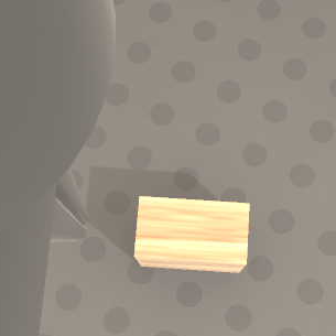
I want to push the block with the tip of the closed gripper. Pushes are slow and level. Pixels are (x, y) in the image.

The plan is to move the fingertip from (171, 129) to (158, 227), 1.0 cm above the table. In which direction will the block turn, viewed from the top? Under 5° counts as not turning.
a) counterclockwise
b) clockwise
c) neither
a
